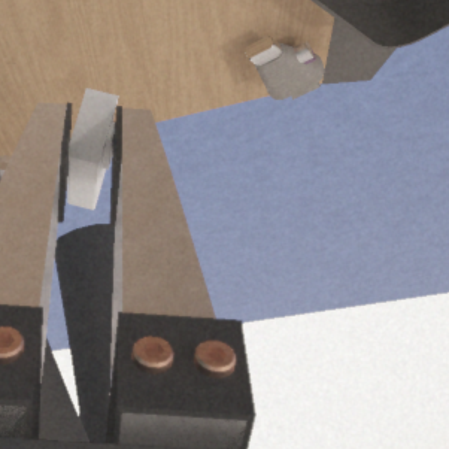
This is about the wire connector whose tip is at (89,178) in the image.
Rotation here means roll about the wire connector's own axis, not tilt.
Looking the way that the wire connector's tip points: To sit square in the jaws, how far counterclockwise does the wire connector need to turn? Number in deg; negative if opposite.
11
